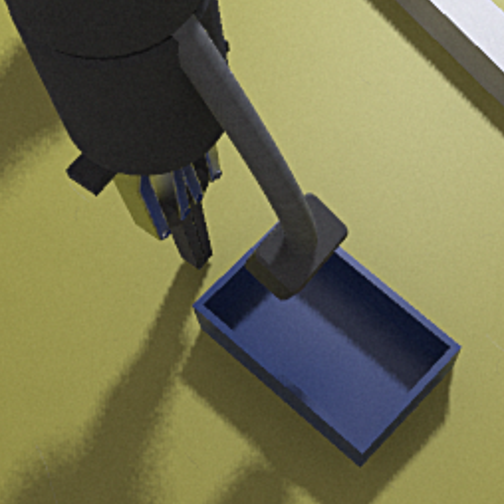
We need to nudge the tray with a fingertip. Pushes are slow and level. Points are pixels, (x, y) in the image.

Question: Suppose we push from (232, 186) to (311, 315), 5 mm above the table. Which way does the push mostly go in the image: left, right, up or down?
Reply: down

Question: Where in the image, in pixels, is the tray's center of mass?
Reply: (326, 340)

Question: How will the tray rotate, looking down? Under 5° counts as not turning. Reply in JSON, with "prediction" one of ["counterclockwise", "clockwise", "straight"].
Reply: {"prediction": "straight"}
